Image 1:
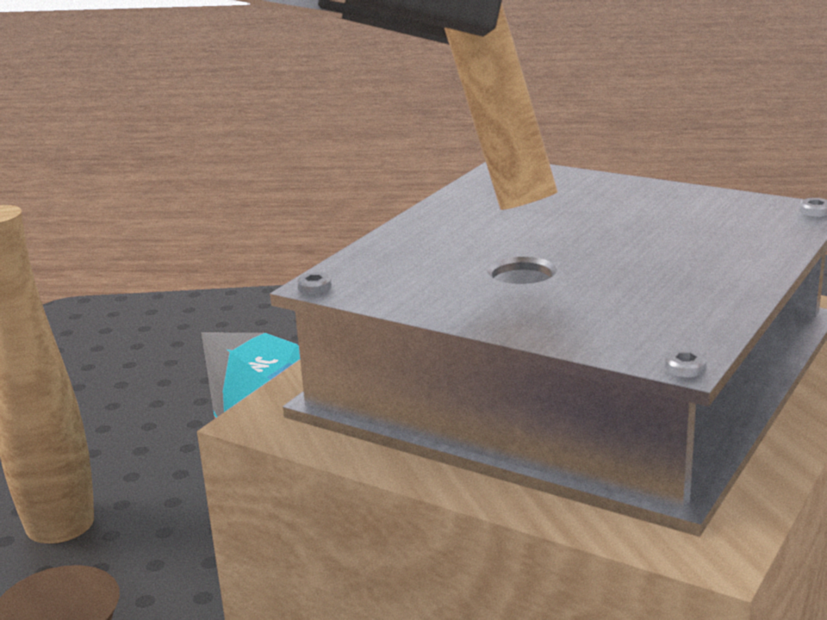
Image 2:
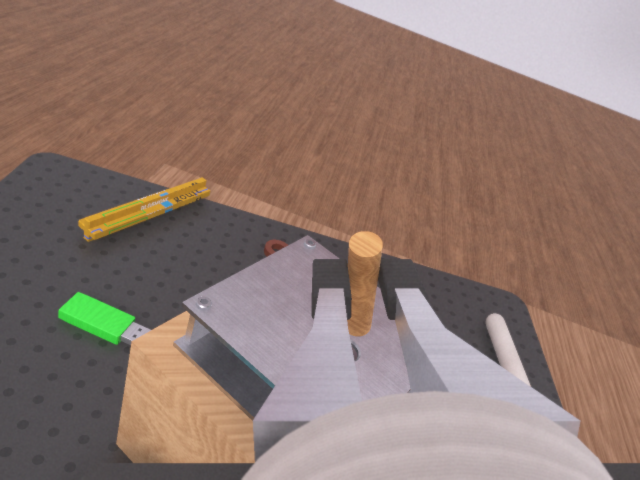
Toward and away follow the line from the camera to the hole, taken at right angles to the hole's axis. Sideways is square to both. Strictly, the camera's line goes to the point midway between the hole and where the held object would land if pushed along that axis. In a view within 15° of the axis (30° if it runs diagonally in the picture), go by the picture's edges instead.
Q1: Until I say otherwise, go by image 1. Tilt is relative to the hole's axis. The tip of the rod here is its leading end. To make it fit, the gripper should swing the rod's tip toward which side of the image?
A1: Left
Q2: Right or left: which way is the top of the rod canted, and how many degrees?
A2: Left, 16 degrees
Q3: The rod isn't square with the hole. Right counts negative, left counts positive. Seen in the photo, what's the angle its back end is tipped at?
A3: 16°
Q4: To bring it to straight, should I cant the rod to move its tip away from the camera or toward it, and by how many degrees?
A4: Tip away from the camera, 15°
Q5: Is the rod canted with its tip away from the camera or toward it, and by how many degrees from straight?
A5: Tip toward the camera, 15°
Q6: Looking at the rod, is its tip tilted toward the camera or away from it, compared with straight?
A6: toward
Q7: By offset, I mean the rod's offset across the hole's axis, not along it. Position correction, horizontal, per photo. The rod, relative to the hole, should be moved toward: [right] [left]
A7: Left
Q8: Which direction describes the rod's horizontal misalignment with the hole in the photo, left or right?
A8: Right
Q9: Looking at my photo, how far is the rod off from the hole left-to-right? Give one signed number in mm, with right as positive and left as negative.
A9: +1 mm
